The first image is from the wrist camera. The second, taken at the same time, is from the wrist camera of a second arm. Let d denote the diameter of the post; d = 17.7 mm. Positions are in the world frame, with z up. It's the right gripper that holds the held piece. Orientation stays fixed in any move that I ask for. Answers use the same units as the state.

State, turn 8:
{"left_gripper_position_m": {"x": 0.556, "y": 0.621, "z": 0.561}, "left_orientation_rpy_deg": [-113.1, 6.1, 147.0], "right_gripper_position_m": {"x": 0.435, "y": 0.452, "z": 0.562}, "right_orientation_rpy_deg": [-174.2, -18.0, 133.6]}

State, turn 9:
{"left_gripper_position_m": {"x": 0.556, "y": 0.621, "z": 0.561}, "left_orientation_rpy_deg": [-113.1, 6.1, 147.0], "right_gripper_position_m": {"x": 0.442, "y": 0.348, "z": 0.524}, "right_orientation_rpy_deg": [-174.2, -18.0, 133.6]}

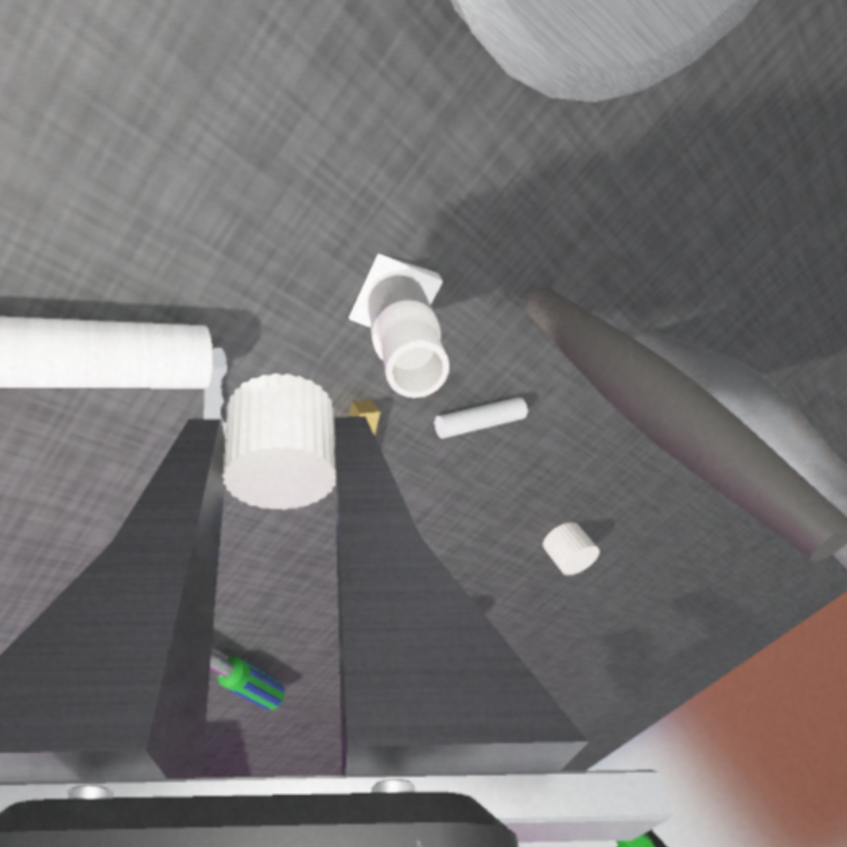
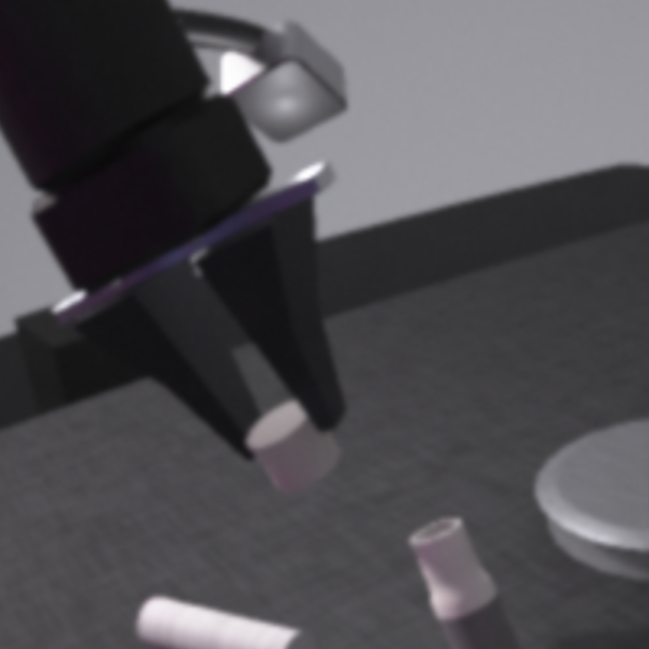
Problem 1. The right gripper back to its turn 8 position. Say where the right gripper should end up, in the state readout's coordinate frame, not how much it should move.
{"x": 0.435, "y": 0.452, "z": 0.562}
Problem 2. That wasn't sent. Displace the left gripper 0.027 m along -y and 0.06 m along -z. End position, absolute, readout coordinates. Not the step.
{"x": 0.556, "y": 0.594, "z": 0.501}
